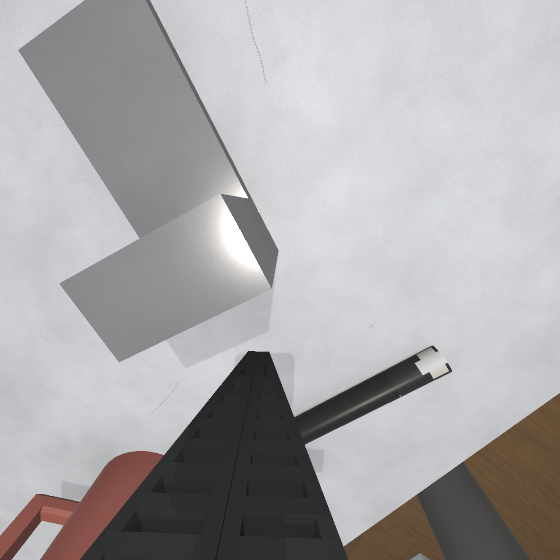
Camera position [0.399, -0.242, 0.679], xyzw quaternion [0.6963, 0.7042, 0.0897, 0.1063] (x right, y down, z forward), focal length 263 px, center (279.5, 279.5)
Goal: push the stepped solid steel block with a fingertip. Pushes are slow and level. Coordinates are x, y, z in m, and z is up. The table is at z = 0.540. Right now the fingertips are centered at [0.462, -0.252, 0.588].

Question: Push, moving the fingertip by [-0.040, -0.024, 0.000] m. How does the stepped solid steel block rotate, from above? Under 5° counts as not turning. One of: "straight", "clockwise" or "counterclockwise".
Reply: straight

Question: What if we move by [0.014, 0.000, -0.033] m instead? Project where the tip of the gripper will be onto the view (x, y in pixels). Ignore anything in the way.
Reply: [265, 354]

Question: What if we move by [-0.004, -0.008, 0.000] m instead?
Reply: [237, 359]

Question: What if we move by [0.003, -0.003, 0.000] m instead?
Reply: [252, 376]

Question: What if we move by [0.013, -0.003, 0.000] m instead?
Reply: [253, 396]

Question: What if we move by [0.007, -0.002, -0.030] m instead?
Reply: [261, 346]
